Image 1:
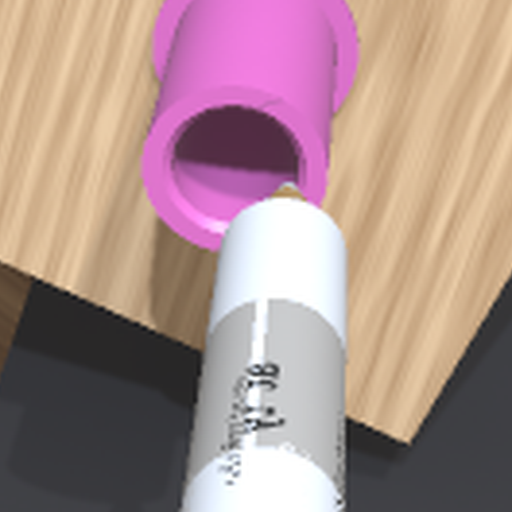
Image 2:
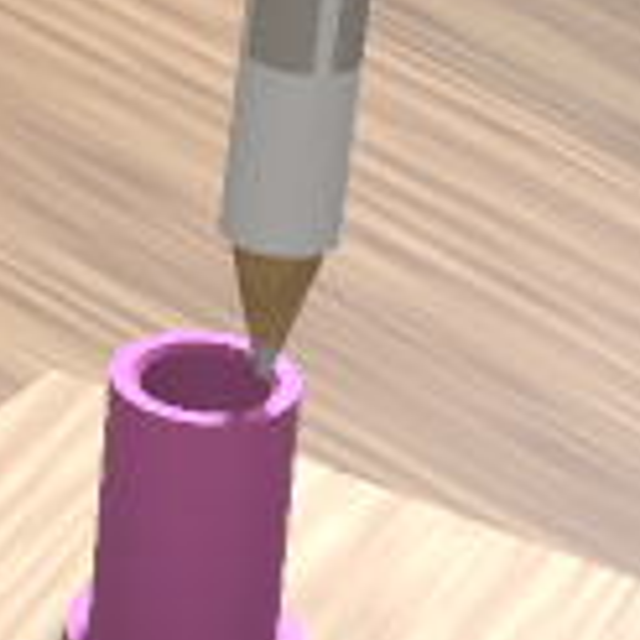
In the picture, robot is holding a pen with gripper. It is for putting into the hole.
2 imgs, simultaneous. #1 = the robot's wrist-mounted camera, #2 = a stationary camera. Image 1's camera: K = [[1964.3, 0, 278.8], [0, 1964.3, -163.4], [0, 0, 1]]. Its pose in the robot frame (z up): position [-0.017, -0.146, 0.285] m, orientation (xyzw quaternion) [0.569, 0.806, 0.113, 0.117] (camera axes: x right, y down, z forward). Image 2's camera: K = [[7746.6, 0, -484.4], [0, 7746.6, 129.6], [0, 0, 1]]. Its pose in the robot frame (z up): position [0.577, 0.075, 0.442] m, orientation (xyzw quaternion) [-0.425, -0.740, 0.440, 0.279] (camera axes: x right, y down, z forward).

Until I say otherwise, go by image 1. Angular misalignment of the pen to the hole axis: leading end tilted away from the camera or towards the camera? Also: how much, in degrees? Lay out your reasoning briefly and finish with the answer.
If it were straight, the pen would be seen about 29° from end-on
It's seen about 25° from end-on
Its tail end leans 29 - 25 = 4° towards the camera, so its leading end points away from the camera
So: 4° away

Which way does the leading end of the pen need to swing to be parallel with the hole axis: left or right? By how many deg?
1° right
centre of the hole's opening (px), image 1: [234, 170]
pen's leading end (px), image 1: [288, 186]
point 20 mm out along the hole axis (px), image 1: [212, 299]
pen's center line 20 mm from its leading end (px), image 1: [279, 302]
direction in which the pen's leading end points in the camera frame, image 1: [0.04, -0.25, 0.97]
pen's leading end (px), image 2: [262, 374]
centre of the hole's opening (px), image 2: [205, 377]
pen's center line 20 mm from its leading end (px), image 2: [289, 149]
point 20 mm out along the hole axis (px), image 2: [225, 159]
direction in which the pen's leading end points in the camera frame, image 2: [-0.07, 0.91, 0.40]
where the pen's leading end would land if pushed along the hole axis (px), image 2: [261, 387]
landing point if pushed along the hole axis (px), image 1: [289, 179]
